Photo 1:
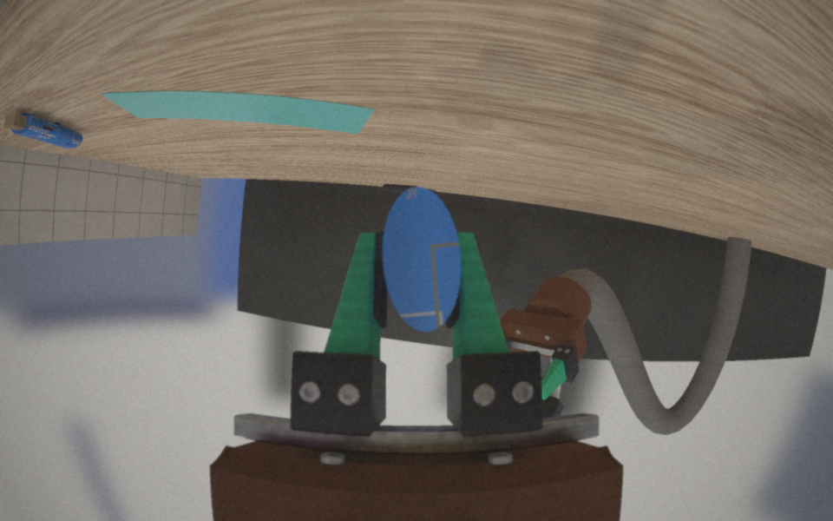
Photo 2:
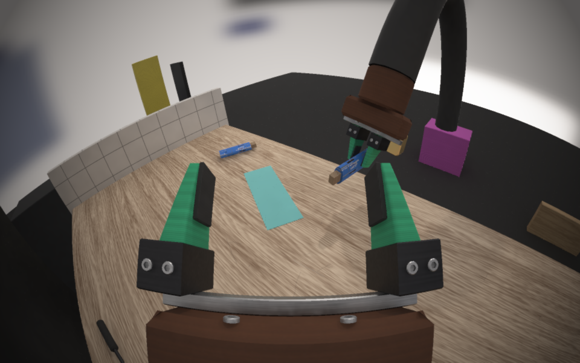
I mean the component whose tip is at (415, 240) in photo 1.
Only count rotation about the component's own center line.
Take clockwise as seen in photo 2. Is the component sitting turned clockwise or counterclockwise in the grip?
Clockwise
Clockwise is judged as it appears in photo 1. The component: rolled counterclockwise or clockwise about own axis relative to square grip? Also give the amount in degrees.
Counterclockwise, 5°
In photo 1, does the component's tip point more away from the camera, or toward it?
Away
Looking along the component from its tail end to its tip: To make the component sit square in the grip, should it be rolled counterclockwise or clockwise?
Clockwise
